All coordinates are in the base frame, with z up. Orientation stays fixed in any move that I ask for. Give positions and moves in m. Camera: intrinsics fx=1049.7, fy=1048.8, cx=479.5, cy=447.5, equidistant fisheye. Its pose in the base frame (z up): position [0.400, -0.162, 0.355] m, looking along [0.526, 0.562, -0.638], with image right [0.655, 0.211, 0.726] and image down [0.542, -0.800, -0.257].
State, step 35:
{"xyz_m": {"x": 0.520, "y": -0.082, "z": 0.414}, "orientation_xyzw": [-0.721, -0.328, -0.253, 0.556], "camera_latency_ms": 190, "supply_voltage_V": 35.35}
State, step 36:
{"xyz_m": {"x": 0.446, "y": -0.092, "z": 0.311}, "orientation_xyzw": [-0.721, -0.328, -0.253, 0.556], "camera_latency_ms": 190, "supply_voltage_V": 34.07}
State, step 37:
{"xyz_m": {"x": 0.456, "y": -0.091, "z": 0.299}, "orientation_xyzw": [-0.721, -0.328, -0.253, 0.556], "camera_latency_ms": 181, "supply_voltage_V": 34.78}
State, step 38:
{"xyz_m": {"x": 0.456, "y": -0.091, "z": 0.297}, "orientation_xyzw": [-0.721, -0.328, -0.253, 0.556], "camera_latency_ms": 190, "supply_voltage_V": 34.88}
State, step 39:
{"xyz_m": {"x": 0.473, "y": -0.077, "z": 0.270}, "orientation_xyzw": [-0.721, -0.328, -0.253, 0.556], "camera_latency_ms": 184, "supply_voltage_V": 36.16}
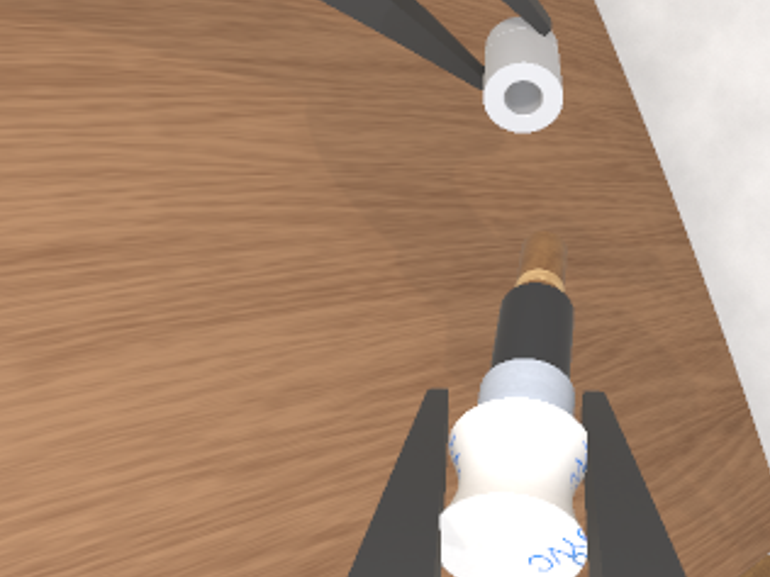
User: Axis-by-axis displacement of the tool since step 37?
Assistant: {"x": 0.017, "y": 0.014, "z": -0.029}
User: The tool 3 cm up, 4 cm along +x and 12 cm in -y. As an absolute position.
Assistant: {"x": 0.513, "y": -0.197, "z": 0.300}
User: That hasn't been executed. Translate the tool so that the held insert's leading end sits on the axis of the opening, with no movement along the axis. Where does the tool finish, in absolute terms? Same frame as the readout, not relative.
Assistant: {"x": 0.470, "y": -0.077, "z": 0.269}
